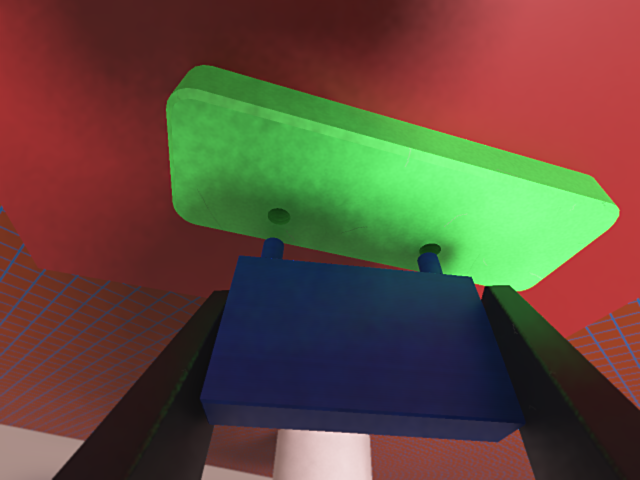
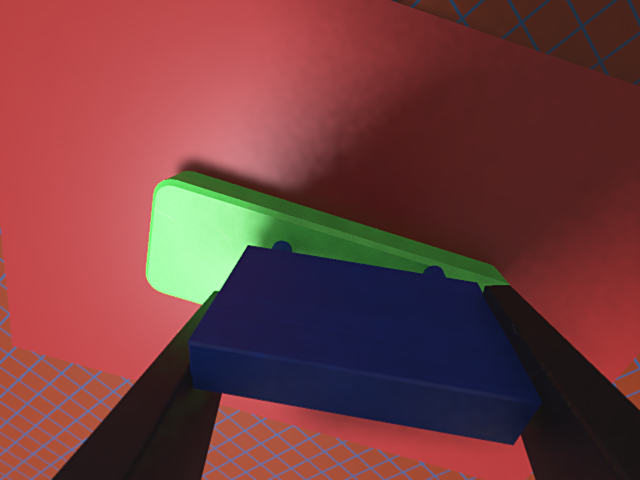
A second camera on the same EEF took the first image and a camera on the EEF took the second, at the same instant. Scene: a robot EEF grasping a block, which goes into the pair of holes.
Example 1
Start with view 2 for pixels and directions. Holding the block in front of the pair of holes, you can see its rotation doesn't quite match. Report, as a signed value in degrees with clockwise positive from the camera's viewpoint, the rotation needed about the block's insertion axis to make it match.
+9 degrees

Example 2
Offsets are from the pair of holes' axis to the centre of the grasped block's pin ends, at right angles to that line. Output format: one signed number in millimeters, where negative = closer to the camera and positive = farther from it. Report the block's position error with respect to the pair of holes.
-4.4

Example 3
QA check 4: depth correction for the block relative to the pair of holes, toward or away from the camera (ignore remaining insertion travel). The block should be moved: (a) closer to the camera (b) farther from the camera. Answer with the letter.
b

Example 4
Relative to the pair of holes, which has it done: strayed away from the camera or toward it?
toward

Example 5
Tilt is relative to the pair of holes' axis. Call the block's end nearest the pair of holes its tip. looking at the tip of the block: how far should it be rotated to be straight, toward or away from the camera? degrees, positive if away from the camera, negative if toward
+4°

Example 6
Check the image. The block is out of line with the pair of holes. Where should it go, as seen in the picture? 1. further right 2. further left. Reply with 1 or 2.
2

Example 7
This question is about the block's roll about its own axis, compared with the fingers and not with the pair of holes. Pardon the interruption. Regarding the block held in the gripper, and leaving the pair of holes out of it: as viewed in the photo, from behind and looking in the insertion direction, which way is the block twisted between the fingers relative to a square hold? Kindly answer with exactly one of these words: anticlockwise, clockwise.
clockwise

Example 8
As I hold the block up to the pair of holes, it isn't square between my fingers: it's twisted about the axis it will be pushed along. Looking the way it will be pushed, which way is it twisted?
Clockwise

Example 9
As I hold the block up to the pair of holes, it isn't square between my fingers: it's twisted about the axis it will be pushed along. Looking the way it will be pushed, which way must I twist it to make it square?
Counterclockwise

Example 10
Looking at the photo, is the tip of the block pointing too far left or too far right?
It's pointing too far right.

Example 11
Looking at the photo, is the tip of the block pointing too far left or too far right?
It's pointing too far right.
